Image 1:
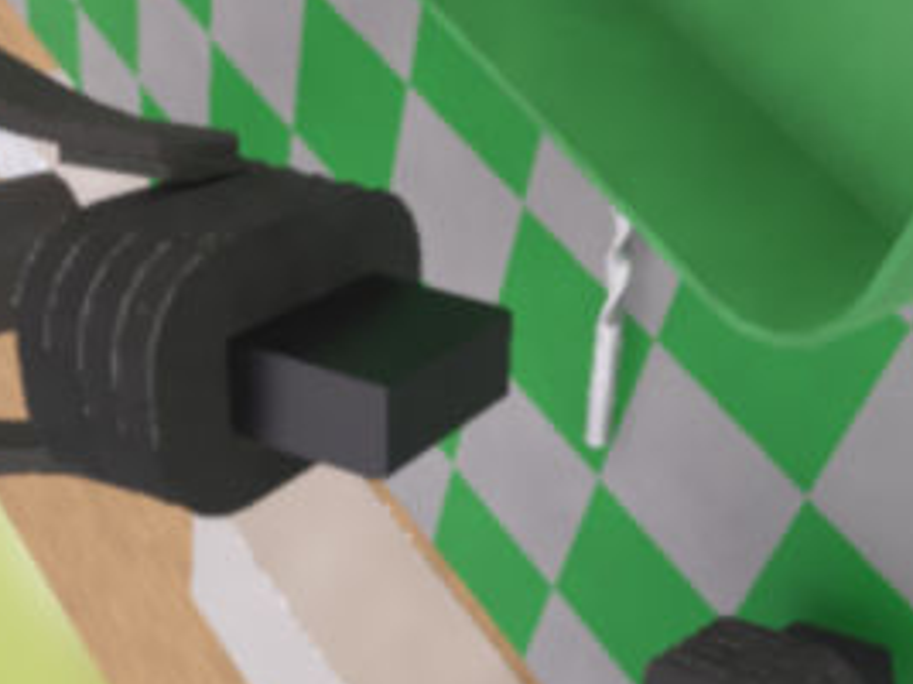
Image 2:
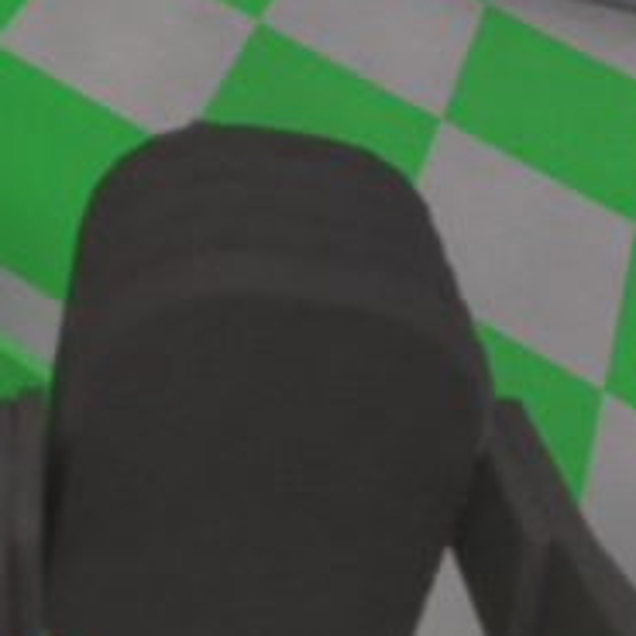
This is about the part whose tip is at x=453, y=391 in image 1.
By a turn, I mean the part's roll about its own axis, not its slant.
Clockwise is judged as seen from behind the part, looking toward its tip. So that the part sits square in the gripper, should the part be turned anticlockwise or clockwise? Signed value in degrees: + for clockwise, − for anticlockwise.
-8.3
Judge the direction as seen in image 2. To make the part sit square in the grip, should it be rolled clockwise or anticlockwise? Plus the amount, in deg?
8.3° anticlockwise
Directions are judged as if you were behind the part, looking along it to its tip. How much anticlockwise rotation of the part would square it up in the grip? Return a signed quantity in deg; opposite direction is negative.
8.3
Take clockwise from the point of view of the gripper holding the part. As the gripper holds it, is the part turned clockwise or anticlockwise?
clockwise
